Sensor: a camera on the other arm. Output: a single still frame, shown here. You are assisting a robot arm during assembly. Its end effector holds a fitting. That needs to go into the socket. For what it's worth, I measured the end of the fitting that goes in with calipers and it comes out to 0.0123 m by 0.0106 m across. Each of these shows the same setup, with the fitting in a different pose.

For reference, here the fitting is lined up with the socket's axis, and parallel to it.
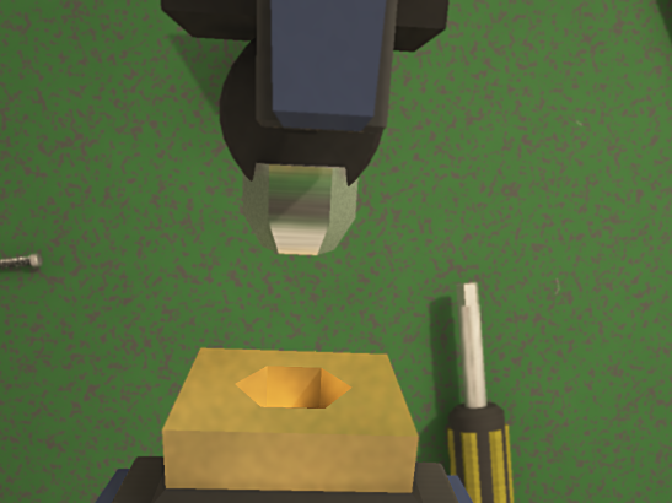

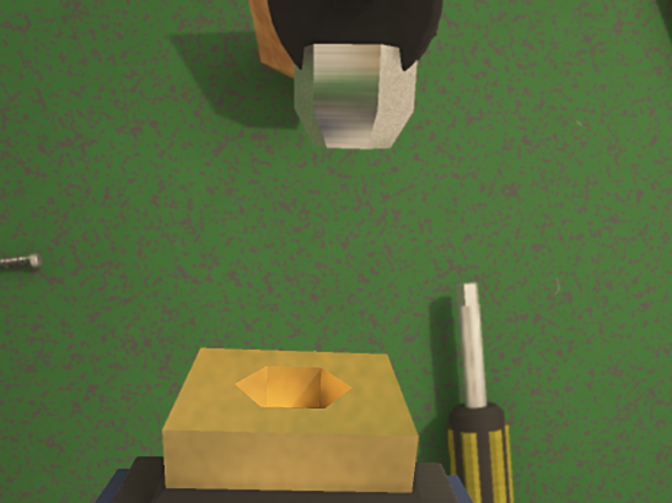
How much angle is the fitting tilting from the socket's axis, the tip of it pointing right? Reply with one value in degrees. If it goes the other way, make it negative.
+2
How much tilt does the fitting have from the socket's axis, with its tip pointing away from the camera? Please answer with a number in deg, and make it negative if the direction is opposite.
+1
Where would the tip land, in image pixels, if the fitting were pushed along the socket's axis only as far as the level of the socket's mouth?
[336, 387]
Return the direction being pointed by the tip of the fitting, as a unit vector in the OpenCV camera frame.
[-0.02, 0.92, 0.39]

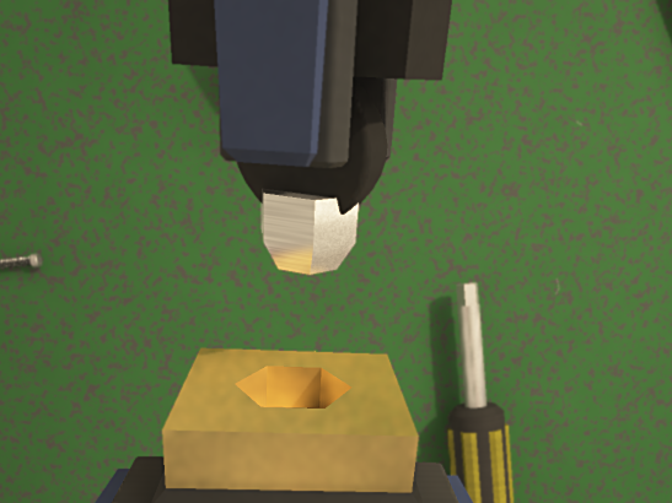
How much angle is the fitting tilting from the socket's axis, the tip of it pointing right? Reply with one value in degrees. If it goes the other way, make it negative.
0
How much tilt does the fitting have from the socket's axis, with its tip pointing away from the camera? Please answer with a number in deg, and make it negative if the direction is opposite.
+5
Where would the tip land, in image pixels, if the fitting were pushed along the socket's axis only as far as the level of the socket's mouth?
[302, 368]
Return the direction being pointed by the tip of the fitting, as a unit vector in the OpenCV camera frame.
[-0.06, 0.89, 0.45]

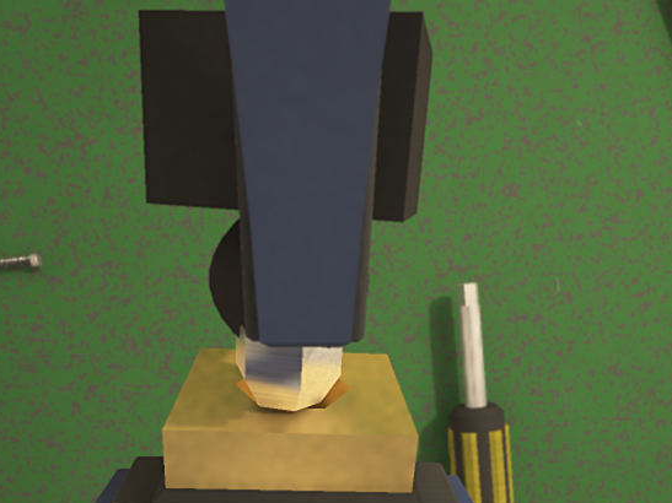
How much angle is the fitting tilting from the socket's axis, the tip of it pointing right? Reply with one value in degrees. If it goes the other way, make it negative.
0
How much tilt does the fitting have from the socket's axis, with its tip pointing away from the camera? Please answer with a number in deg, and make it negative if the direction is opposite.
-3
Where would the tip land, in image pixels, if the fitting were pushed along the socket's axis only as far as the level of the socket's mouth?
[286, 400]
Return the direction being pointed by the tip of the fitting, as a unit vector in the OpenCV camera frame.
[-0.06, 0.95, 0.31]
